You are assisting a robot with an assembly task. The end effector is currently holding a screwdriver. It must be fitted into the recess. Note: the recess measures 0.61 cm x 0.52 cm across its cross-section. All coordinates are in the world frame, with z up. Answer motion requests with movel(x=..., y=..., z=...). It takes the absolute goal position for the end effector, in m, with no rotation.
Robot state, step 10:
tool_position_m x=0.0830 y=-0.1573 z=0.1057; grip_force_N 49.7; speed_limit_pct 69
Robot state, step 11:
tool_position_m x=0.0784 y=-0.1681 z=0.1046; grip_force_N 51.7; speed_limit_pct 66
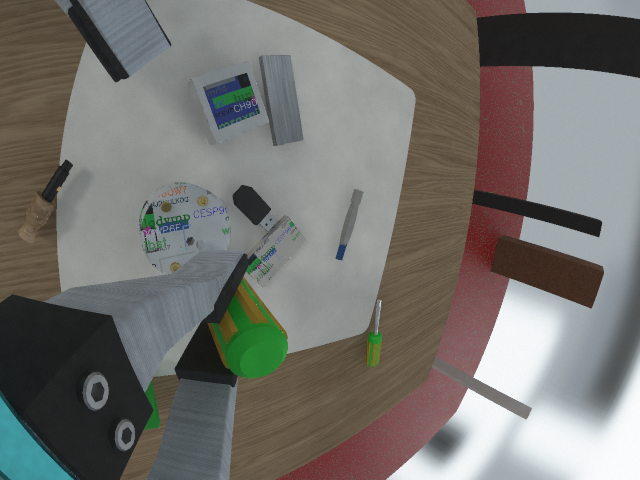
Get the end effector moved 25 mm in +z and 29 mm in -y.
movel(x=0.0784, y=-0.1971, z=0.1296)
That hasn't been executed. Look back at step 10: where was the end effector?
x=0.0830 y=-0.1573 z=0.1057
